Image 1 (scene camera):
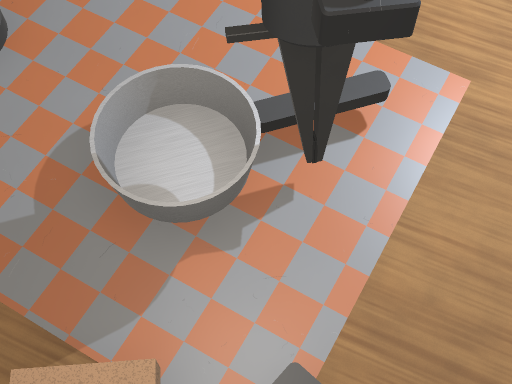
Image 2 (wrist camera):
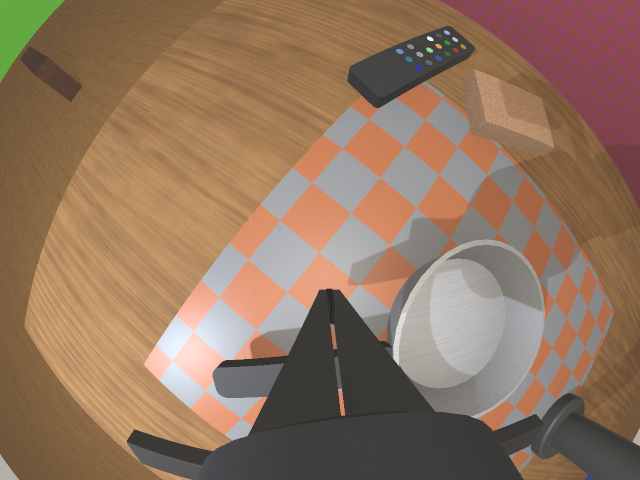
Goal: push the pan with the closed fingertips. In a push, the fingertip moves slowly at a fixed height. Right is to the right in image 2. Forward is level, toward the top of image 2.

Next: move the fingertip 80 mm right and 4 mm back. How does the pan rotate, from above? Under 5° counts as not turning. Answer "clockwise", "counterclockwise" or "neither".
clockwise
